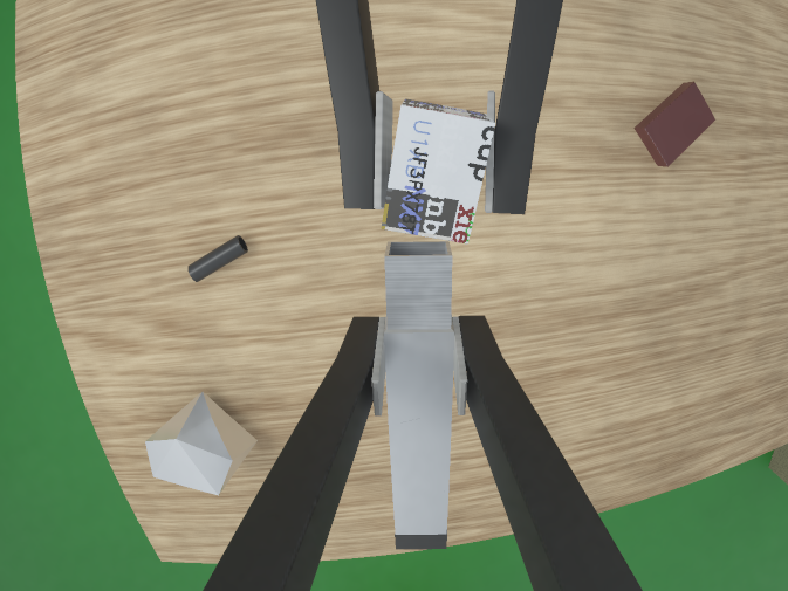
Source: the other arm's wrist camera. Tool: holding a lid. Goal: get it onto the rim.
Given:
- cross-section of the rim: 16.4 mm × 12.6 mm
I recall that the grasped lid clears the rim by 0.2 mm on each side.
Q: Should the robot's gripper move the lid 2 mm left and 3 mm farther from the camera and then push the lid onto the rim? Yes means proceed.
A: No. Tilt the lid's rear end 10° left and 6° farther from the camera, pivoting on its leading end. Then make that move, and slide it straight on.
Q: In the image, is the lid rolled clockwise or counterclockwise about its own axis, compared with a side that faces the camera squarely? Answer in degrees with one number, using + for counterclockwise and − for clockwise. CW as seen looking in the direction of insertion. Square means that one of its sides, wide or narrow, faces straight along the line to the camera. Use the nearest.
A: 3
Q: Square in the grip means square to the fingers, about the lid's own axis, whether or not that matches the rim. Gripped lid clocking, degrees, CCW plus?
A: +8°
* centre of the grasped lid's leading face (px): (425, 224)
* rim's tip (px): (418, 248)
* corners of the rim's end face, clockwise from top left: (387, 241), (449, 241), (452, 255), (384, 256)
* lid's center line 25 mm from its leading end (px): (444, 124)
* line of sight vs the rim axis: 73°
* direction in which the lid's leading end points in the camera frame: [-0.17, 0.87, 0.46]
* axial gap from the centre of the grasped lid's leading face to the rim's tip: 7 mm
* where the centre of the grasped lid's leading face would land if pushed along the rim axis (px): (425, 251)
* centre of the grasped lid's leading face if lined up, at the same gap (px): (418, 221)
